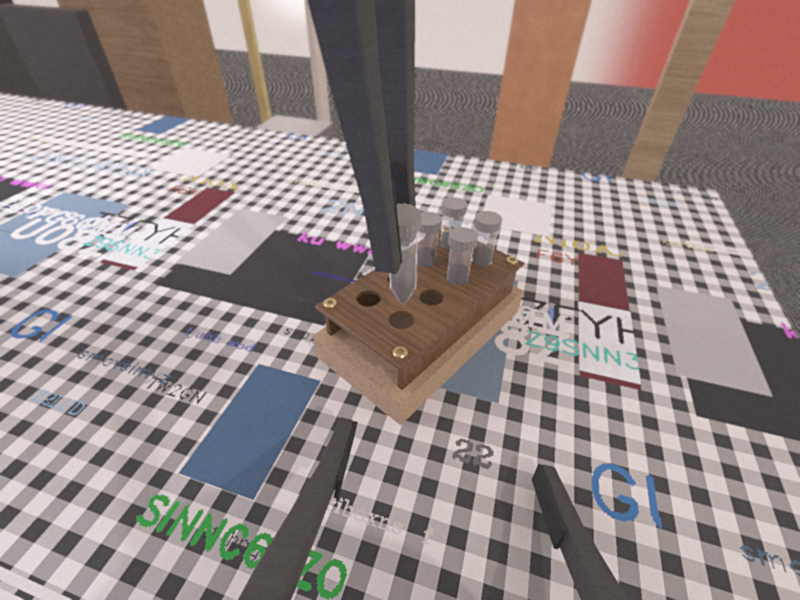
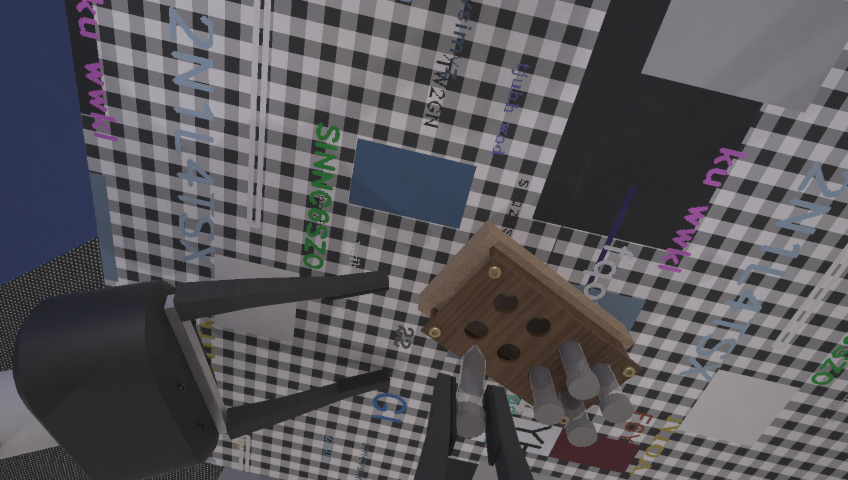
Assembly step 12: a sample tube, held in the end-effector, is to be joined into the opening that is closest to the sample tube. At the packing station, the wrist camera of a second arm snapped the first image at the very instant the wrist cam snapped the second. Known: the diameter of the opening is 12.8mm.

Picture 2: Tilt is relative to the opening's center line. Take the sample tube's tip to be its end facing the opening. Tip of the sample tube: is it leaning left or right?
Right.
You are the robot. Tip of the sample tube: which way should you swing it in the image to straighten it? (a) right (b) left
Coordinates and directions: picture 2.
b
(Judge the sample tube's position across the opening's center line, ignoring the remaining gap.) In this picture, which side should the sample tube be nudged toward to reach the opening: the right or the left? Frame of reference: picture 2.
It should be nudged toward the right.
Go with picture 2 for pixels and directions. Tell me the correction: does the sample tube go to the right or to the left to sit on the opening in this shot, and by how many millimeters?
To the right, 1.1 millimeters
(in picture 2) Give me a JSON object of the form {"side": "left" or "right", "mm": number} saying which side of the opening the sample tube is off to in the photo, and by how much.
{"side": "left", "mm": 1.1}
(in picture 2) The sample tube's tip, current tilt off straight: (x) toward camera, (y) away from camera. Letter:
y
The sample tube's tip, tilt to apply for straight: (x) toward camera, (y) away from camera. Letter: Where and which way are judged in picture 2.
x
